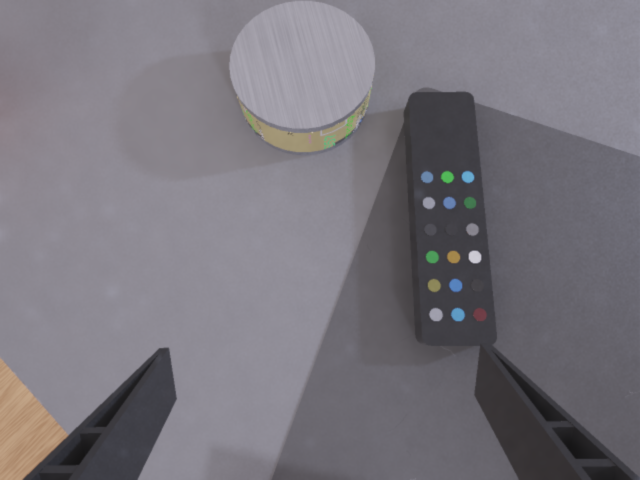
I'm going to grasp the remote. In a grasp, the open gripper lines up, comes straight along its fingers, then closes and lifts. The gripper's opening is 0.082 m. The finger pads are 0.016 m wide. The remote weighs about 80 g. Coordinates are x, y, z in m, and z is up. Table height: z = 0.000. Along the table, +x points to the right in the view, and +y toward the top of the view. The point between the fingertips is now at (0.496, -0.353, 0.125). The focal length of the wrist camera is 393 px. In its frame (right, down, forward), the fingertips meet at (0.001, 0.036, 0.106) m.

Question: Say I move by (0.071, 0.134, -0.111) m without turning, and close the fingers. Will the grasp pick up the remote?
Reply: Yes

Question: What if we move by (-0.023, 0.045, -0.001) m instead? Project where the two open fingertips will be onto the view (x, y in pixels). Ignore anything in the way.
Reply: (109, 214) and (384, 209)

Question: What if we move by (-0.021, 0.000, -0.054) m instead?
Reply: (172, 358) and (375, 355)

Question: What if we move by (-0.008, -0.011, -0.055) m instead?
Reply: (202, 386) and (406, 383)

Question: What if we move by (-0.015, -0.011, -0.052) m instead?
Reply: (183, 386) and (391, 384)
